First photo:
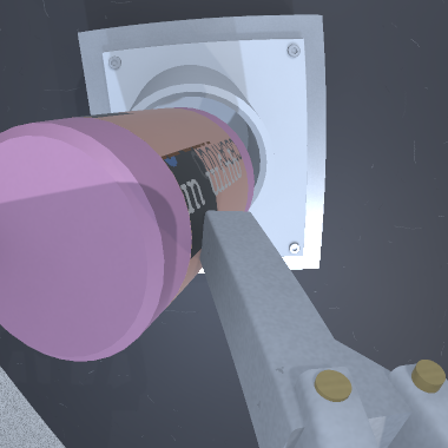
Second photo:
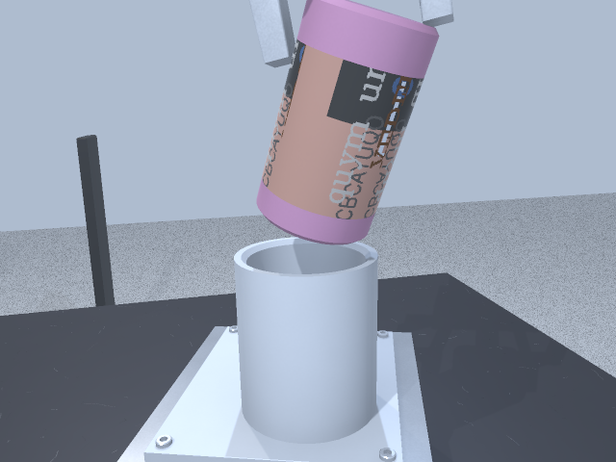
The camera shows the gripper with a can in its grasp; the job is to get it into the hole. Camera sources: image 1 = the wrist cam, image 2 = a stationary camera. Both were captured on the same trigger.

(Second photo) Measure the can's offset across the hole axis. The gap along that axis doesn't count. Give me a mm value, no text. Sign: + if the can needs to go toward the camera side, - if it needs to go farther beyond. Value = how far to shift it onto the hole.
-0.8
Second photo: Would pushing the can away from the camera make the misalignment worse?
No
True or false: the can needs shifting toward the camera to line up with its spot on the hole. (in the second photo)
False
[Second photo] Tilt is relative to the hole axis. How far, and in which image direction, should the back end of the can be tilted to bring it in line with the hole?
16° to the left
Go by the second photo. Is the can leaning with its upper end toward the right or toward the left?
Its upper end is leaning toward the right.
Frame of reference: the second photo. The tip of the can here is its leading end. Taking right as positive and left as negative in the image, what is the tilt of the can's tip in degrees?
-16°
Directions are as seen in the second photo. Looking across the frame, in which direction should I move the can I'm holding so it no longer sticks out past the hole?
To the left.
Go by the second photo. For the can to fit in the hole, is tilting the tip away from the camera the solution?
No
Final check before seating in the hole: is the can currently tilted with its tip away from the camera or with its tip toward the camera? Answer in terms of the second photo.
It is tilted with its tip 13° away from the camera.
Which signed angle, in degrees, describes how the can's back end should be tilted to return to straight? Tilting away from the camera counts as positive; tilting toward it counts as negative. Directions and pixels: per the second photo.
+13°
